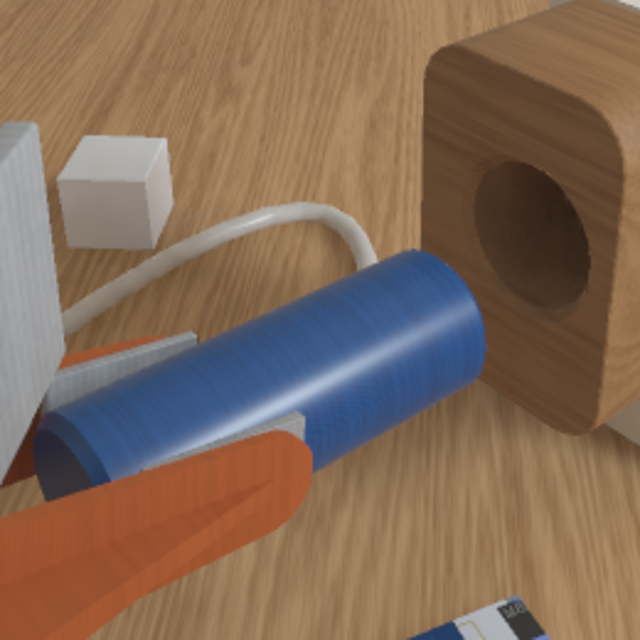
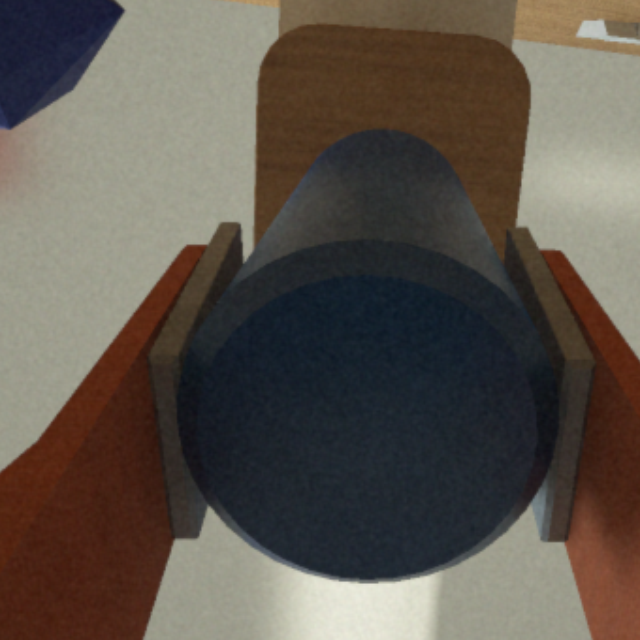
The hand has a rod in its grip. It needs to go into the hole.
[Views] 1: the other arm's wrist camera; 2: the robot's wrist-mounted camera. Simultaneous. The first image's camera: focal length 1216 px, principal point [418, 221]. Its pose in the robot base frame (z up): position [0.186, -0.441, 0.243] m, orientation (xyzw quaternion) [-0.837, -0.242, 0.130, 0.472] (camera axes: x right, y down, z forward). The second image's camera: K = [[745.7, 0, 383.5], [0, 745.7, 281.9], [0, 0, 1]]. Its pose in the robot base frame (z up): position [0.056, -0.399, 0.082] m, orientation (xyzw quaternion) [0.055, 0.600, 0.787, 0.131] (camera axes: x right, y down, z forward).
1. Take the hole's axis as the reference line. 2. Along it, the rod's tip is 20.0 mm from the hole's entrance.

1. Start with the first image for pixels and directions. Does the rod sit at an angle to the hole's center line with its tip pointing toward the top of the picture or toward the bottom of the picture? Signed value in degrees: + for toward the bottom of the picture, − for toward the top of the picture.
+1
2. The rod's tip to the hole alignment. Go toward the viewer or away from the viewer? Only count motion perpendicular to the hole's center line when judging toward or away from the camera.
Toward
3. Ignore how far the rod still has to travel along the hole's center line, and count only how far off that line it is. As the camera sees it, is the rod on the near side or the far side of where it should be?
the far side
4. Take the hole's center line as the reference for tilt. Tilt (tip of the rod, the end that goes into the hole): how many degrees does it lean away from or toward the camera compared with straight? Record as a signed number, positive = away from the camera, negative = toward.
2°
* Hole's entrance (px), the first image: [523, 239]
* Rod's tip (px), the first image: [439, 315]
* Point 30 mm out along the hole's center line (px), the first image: [410, 297]
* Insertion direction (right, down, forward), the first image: [0.74, -0.34, 0.58]
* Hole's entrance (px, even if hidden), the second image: [365, 243]
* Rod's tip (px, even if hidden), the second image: [381, 211]
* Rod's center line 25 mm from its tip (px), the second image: [379, 248]
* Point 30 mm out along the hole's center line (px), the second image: [361, 283]
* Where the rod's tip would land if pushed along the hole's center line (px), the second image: [381, 193]
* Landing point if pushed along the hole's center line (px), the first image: [511, 277]
